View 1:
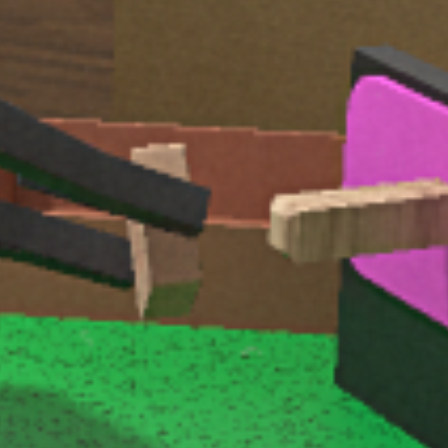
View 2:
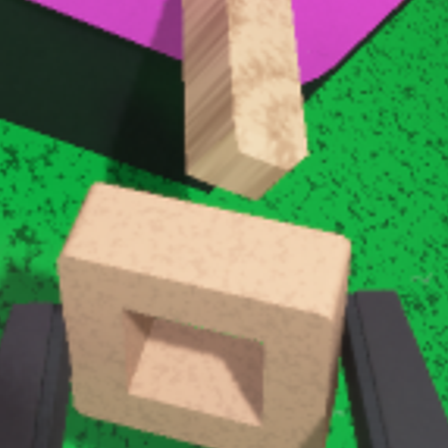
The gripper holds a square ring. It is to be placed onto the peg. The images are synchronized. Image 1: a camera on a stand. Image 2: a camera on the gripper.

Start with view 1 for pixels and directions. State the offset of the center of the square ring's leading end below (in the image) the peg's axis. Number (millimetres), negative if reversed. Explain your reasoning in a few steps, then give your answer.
Leading end at (186, 230), peg at (277, 230)
Gap along the axis ≈ 18.7 mm
Pushed straight on, it lands at (265, 221)
Its miss has a component of 10.4 px toward the top of the picture
Scale that way ≈ 4.7 px/mm
Offset = 10.4 / 4.7 = 2.2 mm
So: -2.2

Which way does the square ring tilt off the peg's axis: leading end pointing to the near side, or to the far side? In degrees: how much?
18° to the near side

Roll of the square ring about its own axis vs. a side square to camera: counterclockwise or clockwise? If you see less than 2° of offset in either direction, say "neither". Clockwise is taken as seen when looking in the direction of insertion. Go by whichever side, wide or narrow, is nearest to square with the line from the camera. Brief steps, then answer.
Across its leading end, its midline runs from (177, 162) to (195, 299)
Square to the camera, that would run from (179, 159) to (193, 301)
So it's rolled about 15° counterclockwise
So: counterclockwise

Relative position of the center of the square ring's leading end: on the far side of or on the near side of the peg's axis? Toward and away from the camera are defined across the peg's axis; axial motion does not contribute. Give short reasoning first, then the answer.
View 1: leading end at (186, 230), peg at (277, 230)
View 2: leading end at (218, 291), peg at (247, 176)
Let g be the gap along the axis, d the offset away from view 1's camera, and s the offset downward in view 1
s ≈ -2.2 mm
In view 1 it looks 19.0 mm out along the axis: 0.89 g + 0.45 d = 19.0
In view 2 it looks -4.3 mm across the axis (right is positive): -0.96 d - 0.3 s = -4.3
Solving: g = 18.7 mm, d = 5.2 mm
So: far side

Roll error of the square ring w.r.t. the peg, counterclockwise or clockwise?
counterclockwise

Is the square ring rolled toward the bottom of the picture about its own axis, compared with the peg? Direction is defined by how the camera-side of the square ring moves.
no
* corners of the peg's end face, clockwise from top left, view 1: (270, 208), (286, 218), (285, 253), (268, 242)
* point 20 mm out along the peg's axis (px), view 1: (192, 240)
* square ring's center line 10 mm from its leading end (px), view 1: (140, 235)
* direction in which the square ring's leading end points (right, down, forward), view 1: [0.99, -0.11, 0.05]
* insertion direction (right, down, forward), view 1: [0.93, -0.13, 0.35]
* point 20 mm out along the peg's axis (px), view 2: (256, 315)
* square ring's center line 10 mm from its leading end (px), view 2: (194, 364)
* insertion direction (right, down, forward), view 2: [-0.04, -0.66, 0.75]
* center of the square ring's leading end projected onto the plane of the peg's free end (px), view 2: (213, 161)
